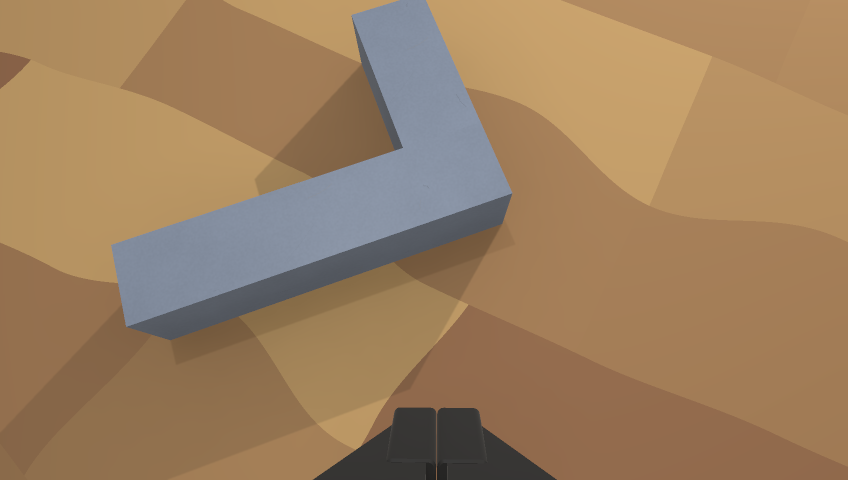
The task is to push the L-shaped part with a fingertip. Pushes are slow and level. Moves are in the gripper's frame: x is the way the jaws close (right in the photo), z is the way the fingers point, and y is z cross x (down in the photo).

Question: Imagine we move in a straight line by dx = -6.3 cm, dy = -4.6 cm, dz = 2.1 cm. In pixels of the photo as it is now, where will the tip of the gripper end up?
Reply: [217, 236]

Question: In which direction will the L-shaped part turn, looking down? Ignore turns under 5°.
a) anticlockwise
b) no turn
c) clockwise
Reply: c
